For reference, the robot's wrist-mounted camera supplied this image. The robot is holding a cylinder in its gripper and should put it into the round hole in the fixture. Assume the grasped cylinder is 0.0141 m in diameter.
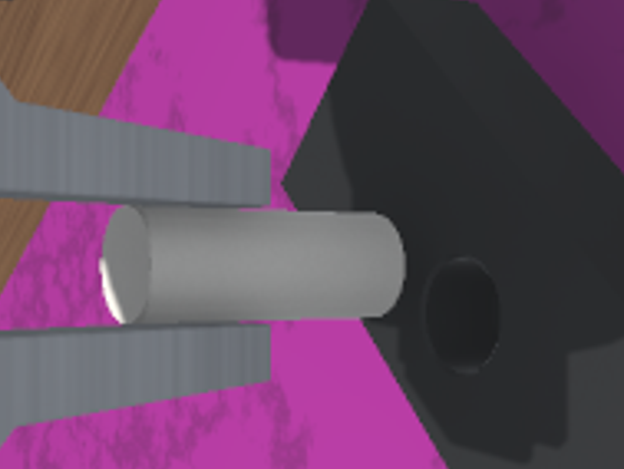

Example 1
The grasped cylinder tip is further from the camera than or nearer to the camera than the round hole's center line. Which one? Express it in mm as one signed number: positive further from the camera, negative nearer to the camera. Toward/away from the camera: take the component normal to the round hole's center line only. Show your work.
Leading end at (372, 265), round hole at (458, 315)
Gap along the axis ≈ 2.4 mm
Pushed straight in, it lands at (387, 265)
Its miss has a component of 70.8 px further from the camera
Scale that way ≈ 4.74 px/mm
Offset = 70.8 / 4.74 = 14.9 mm
Answer: 14.9

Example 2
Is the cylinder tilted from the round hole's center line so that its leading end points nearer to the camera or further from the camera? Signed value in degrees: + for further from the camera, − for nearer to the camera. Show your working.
Leading end at (372, 265)
30 mm back along its center line: (173, 264)
If it were straight, that would be at (173, 264)
The difference has a component of 0.0 px further from the camera
At about 3.72 px/mm, that's 0.0 / 3.72 = 0.0 mm
Its back end leans asin(0.0 / 30) = 0° that way
Answer: 0

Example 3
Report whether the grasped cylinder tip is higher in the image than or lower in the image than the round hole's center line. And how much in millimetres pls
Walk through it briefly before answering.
Leading end at (372, 265), round hole at (458, 315)
Gap along the axis ≈ 2.4 mm
Pushed straight in, it lands at (387, 265)
Its miss has a component of 50.0 px toward the top of the picture
Scale that way ≈ 7.58 px/mm
Offset = 50.0 / 7.58 = 6.6 mm
Answer: 6.6 mm higher

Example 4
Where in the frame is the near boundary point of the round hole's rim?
(497, 315)

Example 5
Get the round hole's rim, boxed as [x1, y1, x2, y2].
[422, 258, 497, 372]

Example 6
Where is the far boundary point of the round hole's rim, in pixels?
(422, 314)

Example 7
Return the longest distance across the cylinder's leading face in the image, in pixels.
103

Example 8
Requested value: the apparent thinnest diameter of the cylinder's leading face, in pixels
61

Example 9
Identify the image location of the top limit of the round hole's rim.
(457, 257)

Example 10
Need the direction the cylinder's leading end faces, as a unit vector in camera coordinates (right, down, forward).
[0.83, 0.00, 0.56]
